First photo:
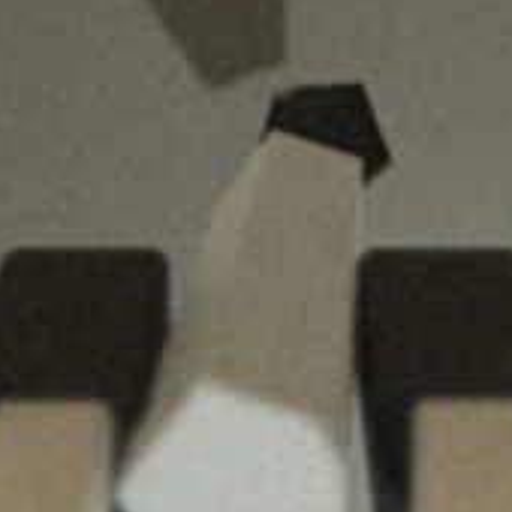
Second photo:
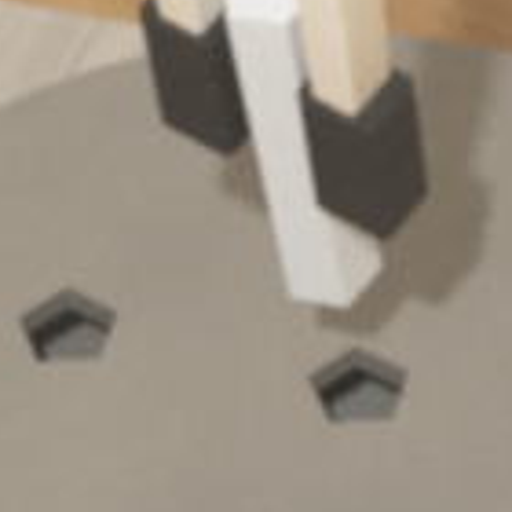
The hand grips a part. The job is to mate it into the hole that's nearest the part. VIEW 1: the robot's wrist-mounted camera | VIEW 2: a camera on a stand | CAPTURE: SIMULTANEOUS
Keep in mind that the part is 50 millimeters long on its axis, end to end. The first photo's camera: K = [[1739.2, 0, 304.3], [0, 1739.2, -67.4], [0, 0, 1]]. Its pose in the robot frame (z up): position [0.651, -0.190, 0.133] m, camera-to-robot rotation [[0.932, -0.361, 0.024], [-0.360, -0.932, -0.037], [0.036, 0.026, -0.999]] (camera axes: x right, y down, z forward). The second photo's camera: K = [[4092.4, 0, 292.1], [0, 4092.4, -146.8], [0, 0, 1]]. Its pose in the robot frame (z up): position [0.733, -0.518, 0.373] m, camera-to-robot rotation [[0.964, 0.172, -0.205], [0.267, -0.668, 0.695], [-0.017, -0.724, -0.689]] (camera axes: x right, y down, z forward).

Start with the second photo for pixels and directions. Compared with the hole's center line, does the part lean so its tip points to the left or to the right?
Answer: right

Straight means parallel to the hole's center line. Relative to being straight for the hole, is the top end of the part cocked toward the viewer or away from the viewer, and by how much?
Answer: Toward the viewer, 2°

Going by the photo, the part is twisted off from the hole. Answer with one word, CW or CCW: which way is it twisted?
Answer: CW

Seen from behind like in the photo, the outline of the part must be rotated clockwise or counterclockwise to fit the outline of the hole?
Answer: counterclockwise

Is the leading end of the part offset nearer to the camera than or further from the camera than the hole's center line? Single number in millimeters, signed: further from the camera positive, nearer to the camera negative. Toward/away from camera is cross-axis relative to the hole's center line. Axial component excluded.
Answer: 0.6

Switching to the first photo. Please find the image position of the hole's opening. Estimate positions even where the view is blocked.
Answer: x=322, y=144

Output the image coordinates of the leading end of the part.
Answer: x=297, y=203

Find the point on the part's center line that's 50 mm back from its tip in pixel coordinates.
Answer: x=239, y=499

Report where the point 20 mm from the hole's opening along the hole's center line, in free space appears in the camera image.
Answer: x=334, y=183

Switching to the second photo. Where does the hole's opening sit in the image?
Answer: x=359, y=386

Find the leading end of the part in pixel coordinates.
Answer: x=332, y=272

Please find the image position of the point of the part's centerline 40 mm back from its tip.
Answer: x=283, y=47

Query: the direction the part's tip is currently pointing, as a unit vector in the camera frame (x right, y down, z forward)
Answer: [0.14, 0.70, 0.70]

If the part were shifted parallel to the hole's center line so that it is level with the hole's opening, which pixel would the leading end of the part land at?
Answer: x=333, y=383

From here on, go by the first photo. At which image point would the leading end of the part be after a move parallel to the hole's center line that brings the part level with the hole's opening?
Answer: x=289, y=160

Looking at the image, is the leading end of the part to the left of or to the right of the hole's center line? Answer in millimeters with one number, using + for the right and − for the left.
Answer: -2.8

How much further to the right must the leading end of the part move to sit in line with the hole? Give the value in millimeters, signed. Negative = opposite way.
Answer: 2.8
